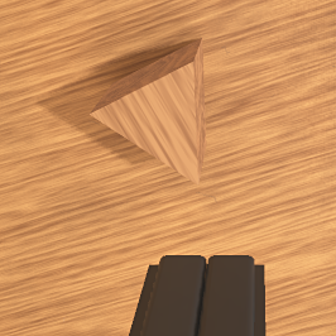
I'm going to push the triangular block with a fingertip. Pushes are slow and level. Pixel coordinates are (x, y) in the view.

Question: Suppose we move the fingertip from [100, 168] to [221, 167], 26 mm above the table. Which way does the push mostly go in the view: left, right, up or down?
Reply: right

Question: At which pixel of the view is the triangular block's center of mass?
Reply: [167, 104]

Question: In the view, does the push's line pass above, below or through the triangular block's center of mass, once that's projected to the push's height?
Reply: Below it

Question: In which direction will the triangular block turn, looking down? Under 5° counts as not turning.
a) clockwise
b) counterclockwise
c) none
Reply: b
